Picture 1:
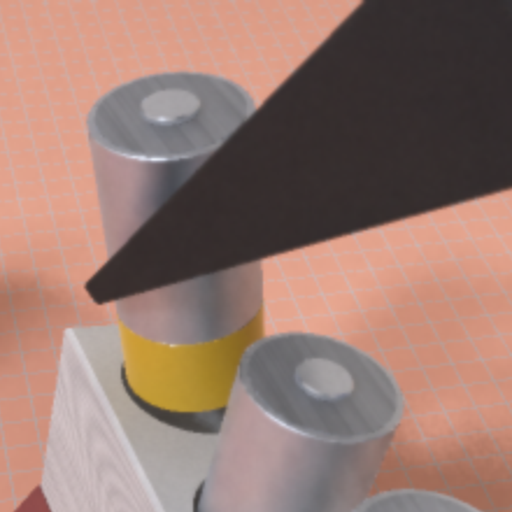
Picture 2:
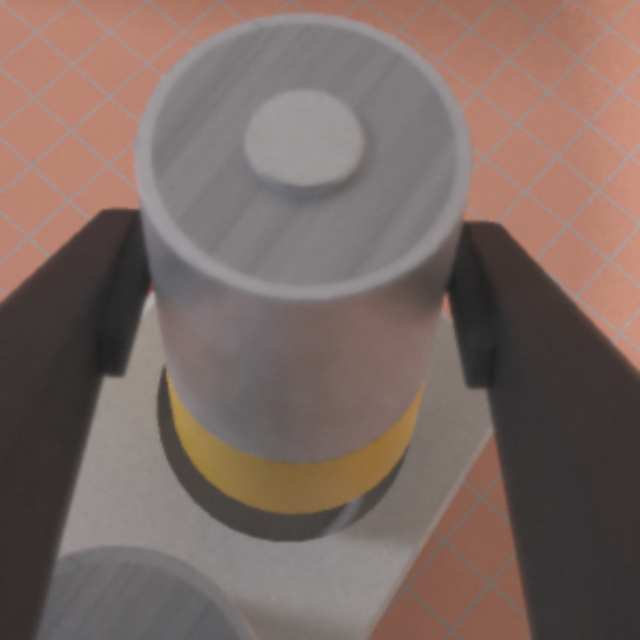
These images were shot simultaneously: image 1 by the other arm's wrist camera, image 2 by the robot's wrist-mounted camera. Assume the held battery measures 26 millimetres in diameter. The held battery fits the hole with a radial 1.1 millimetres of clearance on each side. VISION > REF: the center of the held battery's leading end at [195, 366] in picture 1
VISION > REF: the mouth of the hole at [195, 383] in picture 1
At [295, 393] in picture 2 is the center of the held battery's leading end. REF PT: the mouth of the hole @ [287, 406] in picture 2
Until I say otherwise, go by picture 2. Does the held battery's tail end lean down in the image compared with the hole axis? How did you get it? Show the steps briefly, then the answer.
Leading end at [295, 393]
50 mm back along its center line: [304, 146]
If it were straight, that would be at [437, 278]
The difference has a component of 130.7 px up in the image
At about 12.71 px/mm, that's 130.7 / 12.71 = 10.3 mm
Its tail end leans asin(10.3 / 50) = 12° that way, so its leading end points down in the image
=> No
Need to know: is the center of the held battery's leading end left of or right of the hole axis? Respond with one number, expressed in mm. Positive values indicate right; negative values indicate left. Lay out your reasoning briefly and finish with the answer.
Leading end at [295, 393], hole at [287, 406]
Gap along the axis ≈ 3.6 mm
Pushed straight in, it lands at [288, 399]
Its miss has a component of 0.9 px right
Scale that way ≈ 9.09 px/mm
Offset = 0.9 / 9.09 = 0.1 mm
=> 0.1
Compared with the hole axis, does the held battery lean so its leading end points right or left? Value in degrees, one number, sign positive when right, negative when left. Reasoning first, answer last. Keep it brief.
Leading end at [295, 393]
50 mm back along its center line: [304, 146]
If it were straight, that would be at [437, 278]
The difference has a component of 125.1 px left
At about 12.87 px/mm, that's 125.1 / 12.87 = 9.7 mm
Its tail end leans asin(9.7 / 50) = 11° that way, so its leading end points right
=> 11
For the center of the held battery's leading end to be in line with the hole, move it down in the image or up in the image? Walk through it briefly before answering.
Leading end at [295, 393], hole at [287, 406]
Gap along the axis ≈ 3.6 mm
Pushed straight in, it lands at [288, 399]
Its miss has a component of 7.7 px up in the image
Scale that way ≈ 9.31 px/mm
Offset = 7.7 / 9.31 = 0.8 mm
=> Down
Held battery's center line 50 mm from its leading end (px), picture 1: [170, 111]
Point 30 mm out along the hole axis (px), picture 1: [231, 244]
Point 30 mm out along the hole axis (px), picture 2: [356, 351]
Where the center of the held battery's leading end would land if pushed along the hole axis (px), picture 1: [192, 381]
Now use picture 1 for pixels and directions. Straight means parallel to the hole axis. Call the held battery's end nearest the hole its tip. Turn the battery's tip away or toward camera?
toward
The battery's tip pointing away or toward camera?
away
